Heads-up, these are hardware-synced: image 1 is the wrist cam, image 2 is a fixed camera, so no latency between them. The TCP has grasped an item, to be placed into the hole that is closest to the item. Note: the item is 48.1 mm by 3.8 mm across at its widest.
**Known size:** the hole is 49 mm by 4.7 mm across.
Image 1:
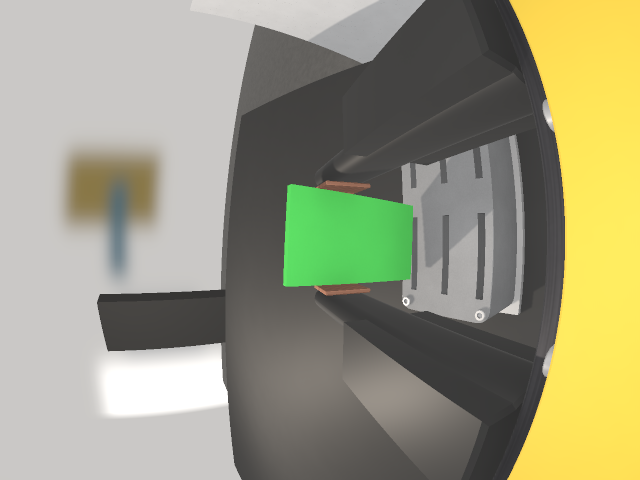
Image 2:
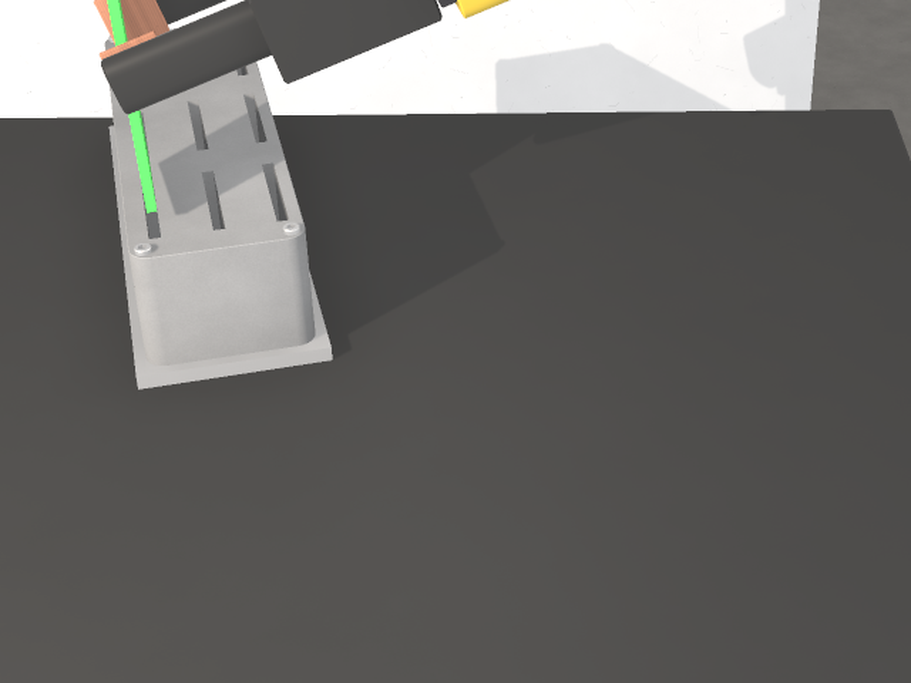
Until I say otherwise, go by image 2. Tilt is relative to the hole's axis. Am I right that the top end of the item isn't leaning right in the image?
Yes
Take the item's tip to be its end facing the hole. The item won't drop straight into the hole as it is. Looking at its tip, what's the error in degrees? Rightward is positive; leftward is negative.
+2°
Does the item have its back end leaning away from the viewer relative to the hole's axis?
Yes
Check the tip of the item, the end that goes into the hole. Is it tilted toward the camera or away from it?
Toward the camera
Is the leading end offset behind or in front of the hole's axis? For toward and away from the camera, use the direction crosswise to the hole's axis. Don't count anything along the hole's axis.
Behind
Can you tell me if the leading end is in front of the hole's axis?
No
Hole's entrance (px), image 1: [414, 253]
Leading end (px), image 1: [410, 242]
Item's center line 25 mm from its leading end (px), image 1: [383, 240]
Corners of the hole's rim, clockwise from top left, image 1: [412, 217], [417, 216], [416, 290], [411, 289]
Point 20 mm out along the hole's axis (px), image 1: [395, 254]
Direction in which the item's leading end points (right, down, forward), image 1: [0.86, 0.05, 0.52]
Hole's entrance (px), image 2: [150, 208]
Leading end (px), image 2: [148, 186]
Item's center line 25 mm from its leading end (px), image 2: [137, 128]
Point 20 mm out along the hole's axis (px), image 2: [143, 162]
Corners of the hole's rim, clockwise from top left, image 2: [140, 180], [152, 178], [161, 237], [148, 239]
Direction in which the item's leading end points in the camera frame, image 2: [0.07, 0.85, 0.52]
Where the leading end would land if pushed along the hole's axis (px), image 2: [150, 198]
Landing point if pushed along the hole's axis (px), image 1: [415, 242]
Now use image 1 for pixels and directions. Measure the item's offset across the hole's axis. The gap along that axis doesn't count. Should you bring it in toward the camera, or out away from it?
Out away from it
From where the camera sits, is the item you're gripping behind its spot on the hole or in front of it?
In front
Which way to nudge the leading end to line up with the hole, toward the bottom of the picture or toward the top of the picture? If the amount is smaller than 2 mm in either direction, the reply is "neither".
Down
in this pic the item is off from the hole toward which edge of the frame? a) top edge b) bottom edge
a
